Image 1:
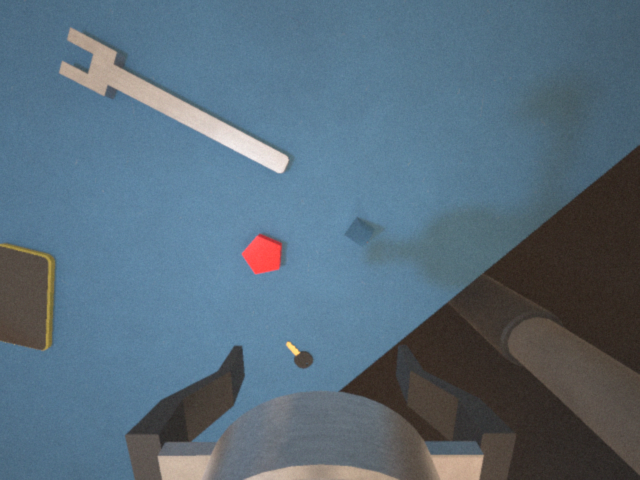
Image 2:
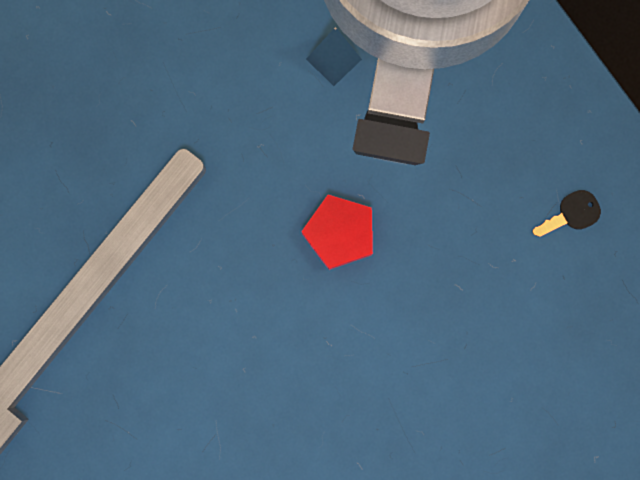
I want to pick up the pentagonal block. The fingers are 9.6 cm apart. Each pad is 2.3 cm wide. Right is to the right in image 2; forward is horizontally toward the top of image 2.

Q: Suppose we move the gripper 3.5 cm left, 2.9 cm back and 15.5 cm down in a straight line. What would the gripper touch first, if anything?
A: Nothing
